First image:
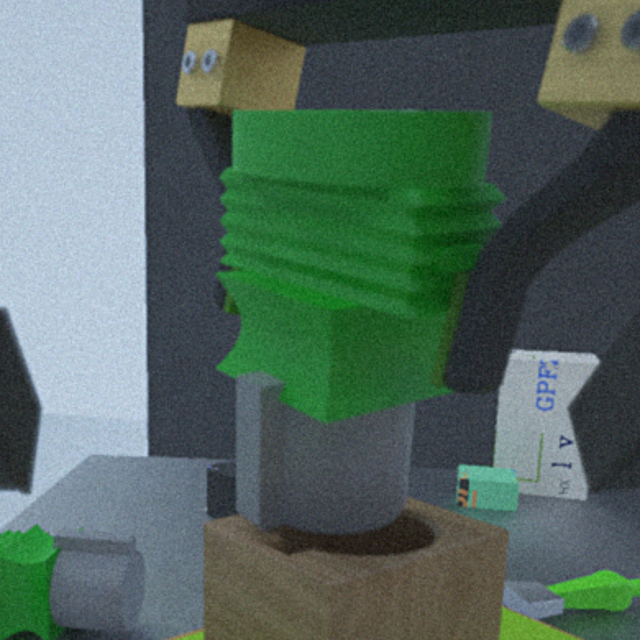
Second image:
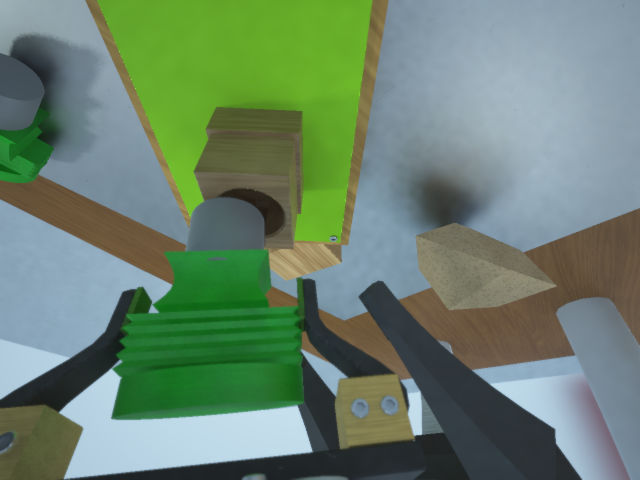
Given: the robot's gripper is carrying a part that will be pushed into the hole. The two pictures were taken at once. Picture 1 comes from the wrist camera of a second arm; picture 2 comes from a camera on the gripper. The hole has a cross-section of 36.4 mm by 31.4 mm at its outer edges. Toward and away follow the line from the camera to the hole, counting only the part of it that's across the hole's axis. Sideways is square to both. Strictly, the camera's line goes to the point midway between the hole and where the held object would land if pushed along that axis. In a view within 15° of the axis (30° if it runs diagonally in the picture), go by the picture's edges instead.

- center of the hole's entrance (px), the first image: (355, 525)
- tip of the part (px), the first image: (330, 498)
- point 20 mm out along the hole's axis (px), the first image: (360, 427)
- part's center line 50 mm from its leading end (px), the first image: (341, 257)
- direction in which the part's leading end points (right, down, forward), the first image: [0.00, 0.93, 0.37]
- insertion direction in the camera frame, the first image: [-0.01, 0.98, 0.21]
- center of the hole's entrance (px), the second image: (249, 216)
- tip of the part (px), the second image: (229, 219)
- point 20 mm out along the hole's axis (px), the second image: (241, 251)
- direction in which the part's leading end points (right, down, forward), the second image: [-0.09, -0.84, 0.54]
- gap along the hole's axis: 3.2 mm
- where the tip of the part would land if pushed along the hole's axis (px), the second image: (230, 214)
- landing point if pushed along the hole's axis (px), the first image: (329, 513)

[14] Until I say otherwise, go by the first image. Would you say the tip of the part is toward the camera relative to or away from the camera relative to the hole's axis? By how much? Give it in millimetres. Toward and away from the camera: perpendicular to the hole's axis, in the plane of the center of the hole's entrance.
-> away, 6.8 mm

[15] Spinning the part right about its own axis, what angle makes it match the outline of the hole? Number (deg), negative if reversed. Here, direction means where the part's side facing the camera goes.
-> 4

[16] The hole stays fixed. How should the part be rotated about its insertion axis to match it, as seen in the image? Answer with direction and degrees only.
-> counterclockwise 4 degrees

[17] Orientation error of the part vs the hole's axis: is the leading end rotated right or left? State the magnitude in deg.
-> left, 1°

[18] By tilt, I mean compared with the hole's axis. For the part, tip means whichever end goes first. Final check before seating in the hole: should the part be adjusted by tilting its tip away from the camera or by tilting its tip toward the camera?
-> It should be adjusted by tilting its tip 9° toward the camera.

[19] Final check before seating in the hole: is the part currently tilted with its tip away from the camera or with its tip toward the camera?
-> It is tilted with its tip 9° away from the camera.

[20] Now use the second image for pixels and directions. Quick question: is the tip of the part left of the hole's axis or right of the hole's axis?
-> left

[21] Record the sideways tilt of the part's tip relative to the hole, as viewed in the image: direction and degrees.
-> Left, 9°

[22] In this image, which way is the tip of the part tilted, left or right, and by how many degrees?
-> Left, 9 degrees
